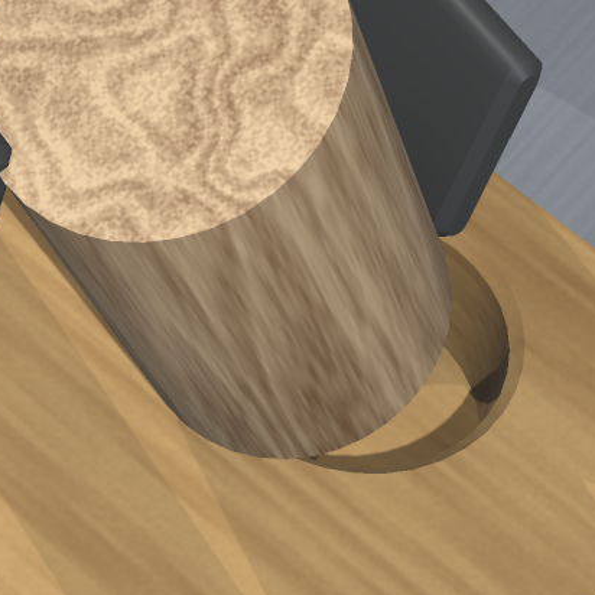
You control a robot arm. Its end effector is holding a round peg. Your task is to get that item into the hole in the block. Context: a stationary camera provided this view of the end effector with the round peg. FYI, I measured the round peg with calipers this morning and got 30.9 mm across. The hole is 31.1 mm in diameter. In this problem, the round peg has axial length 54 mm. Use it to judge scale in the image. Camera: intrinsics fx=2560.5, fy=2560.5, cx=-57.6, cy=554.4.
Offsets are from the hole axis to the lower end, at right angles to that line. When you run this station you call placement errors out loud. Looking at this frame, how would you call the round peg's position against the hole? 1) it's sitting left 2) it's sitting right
1

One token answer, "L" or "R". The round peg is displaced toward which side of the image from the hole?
L

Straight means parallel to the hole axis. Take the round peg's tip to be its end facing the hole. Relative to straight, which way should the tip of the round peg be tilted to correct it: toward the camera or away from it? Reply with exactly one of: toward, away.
toward

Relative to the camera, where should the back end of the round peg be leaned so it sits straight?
Away from the camera

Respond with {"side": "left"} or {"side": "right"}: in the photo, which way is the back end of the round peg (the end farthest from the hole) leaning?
{"side": "left"}

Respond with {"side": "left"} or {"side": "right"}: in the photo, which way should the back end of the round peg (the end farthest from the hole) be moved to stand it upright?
{"side": "right"}

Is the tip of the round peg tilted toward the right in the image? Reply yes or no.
yes

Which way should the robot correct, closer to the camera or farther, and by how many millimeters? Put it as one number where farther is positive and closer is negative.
+6 mm
